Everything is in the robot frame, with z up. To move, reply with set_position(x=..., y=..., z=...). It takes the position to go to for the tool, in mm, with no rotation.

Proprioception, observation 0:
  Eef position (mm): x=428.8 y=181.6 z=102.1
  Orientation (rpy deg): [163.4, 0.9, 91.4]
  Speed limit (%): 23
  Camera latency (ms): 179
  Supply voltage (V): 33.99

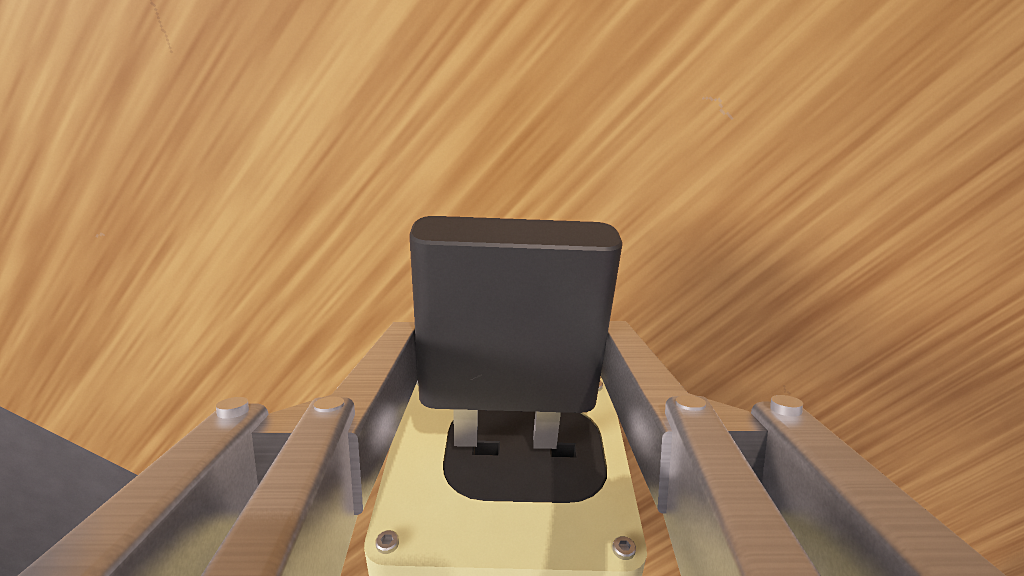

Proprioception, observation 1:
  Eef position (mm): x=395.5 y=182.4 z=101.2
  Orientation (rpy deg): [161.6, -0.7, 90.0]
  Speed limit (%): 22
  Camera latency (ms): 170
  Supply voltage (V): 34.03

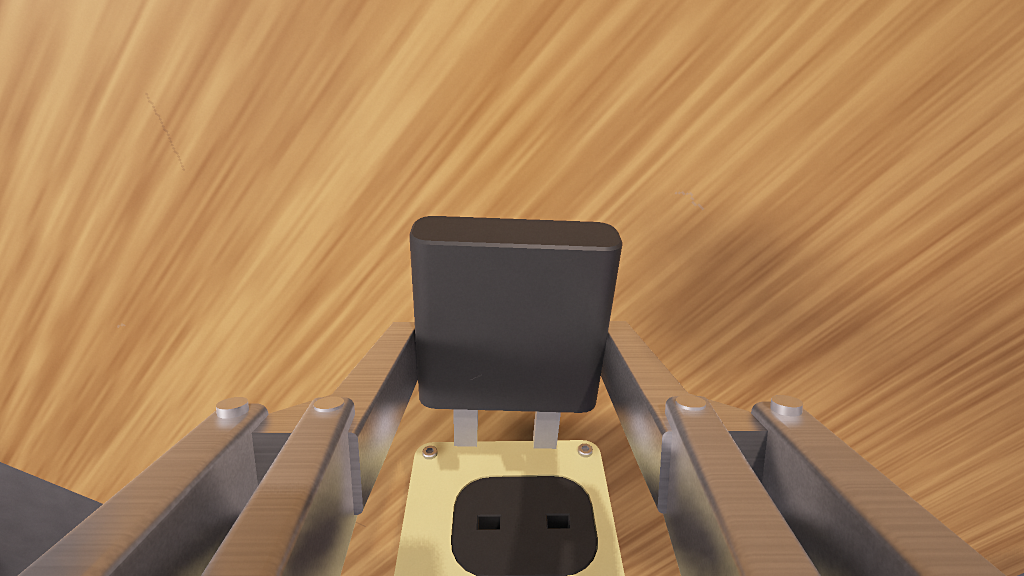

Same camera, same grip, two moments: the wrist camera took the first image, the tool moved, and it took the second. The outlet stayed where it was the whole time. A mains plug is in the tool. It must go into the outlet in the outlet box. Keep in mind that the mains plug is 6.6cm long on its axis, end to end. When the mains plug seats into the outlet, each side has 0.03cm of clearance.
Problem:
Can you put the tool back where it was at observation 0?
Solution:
set_position(x=428.8, y=181.6, z=102.1)
